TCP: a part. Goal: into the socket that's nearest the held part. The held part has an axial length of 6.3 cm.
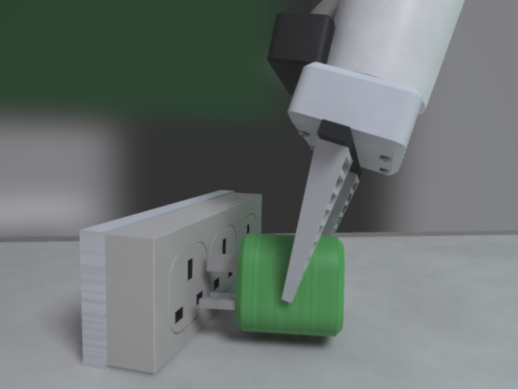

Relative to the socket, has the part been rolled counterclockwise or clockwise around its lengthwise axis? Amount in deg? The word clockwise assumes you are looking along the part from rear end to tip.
clockwise, 12°

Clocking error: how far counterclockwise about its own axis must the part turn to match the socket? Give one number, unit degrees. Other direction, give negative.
12

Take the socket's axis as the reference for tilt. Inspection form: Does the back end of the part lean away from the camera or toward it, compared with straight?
The back end leans 9° away from the camera.

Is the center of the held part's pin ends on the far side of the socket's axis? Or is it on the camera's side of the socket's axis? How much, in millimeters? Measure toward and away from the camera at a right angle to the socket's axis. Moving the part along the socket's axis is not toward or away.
far side, 11 mm

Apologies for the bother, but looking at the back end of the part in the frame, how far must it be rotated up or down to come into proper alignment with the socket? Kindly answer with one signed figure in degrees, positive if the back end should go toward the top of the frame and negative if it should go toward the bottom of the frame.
-3°

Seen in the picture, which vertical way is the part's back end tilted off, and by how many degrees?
Up, 3°

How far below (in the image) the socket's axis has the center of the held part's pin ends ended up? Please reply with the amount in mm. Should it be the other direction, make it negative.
-4

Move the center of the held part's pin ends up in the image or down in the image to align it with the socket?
down
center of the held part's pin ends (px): (206, 278)
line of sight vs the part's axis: 78°
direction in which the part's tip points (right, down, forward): [-0.99, -0.03, 0.11]
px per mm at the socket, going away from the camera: 0.9
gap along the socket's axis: 3 mm
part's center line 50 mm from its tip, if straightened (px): (311, 289)
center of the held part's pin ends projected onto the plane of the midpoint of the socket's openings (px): (200, 277)
